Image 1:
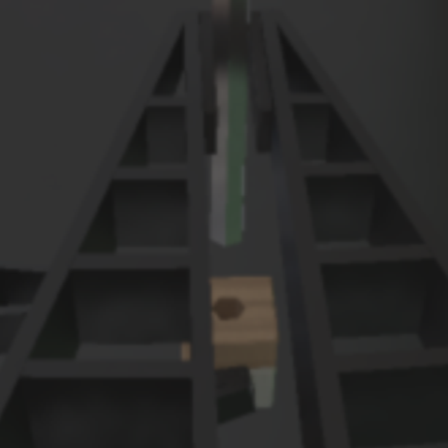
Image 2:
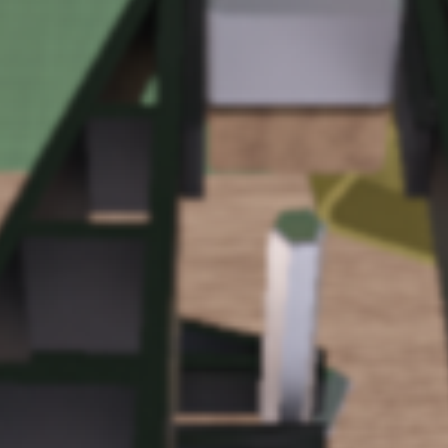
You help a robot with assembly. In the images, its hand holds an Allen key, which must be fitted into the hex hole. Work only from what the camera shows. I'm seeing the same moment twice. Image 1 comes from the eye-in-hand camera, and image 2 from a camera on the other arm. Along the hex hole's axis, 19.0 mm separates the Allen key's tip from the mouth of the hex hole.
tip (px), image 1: (226, 235)
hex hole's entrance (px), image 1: (228, 308)
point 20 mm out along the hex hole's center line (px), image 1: (230, 236)
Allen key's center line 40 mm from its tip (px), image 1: (230, 57)
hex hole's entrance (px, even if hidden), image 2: (293, 106)
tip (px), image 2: (299, 225)
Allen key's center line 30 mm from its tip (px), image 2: (288, 372)
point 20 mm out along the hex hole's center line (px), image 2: (286, 226)
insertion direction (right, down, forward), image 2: [-0.01, -0.75, -0.66]
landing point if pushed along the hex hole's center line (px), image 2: (306, 111)
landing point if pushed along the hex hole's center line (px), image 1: (225, 303)
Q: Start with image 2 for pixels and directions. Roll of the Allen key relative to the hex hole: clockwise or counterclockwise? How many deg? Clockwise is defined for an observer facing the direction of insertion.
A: counterclockwise, 22 degrees
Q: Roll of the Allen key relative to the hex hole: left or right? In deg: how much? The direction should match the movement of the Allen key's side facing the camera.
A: left, 22 degrees
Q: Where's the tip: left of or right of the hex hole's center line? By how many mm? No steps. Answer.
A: right, 1 mm
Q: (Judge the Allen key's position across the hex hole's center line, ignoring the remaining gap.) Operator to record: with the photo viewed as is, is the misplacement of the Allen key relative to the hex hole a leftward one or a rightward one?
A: Rightward
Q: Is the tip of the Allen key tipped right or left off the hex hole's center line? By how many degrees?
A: 0 degrees
